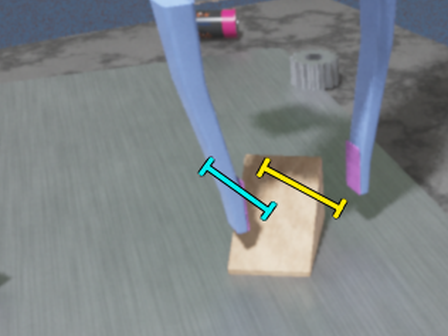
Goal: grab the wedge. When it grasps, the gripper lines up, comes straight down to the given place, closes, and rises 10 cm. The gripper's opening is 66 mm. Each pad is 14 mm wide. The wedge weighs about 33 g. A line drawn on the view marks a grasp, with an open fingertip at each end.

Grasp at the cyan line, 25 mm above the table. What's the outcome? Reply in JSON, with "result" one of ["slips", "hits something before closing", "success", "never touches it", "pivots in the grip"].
{"result": "slips"}
